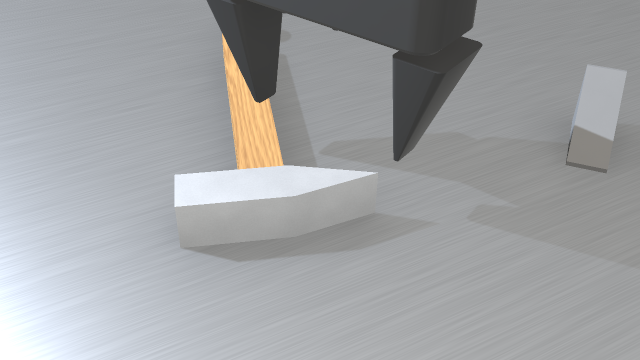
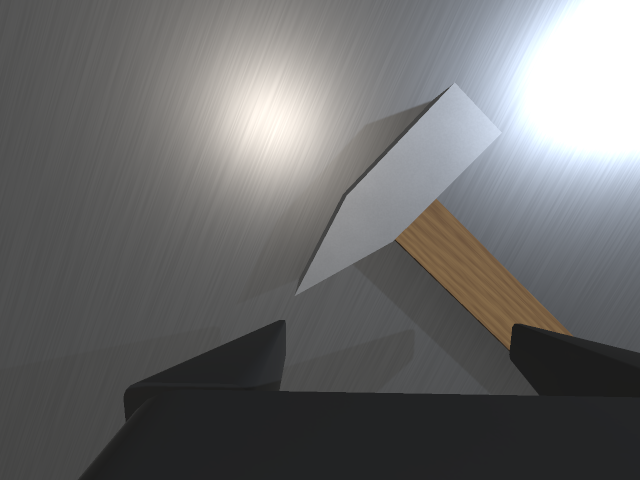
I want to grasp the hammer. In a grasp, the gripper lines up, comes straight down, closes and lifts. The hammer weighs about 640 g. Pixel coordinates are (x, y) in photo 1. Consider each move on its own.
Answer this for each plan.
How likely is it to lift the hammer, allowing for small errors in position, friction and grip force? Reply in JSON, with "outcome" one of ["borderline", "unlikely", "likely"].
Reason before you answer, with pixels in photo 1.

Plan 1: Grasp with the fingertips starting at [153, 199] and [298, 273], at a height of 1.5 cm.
Way in: clear.
The fingers overlap it by 1.4 cm from their tips.
They meet a corner or a slope.
That's too steep for friction to hold.
Answer: {"outcome": "unlikely"}

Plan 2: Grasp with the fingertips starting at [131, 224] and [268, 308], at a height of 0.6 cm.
Way in: clear.
The fingers overlap it by 2.2 cm from their tips.
They only catch its edge, so the first finger pushes it aside.
Answer: {"outcome": "unlikely"}
